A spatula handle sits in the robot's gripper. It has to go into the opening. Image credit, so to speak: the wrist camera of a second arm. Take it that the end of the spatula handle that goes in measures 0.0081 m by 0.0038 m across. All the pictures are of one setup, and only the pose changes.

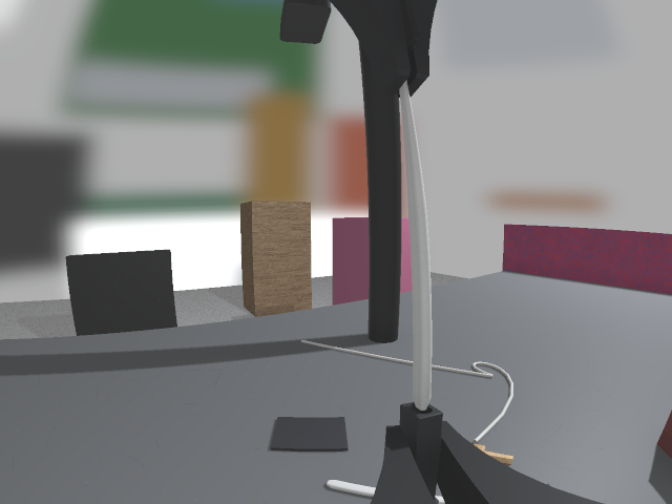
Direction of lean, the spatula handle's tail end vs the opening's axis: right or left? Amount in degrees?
0°
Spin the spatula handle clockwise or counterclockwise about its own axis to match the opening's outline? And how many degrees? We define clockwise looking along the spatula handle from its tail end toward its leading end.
0°
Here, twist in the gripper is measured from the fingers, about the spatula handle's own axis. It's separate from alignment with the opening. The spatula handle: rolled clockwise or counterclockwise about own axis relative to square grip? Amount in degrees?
0°
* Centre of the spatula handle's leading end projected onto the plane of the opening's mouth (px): (420, 408)
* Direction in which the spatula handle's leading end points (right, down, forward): [0.03, 0.99, -0.10]

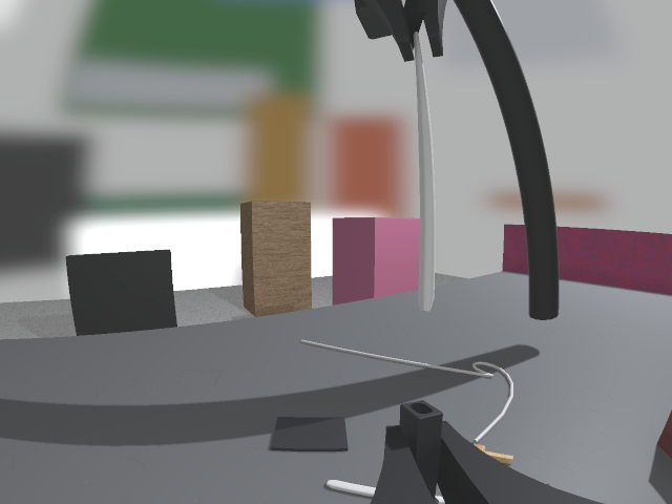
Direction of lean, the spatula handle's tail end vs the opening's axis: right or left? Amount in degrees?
Right, 4°
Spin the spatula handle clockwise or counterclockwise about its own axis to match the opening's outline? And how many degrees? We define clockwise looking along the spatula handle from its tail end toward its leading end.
Counterclockwise, 12°
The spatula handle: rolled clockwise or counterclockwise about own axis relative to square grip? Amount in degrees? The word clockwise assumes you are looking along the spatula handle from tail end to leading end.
Counterclockwise, 24°
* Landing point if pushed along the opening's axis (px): (424, 405)
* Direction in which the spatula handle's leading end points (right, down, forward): [-0.07, 0.98, -0.19]
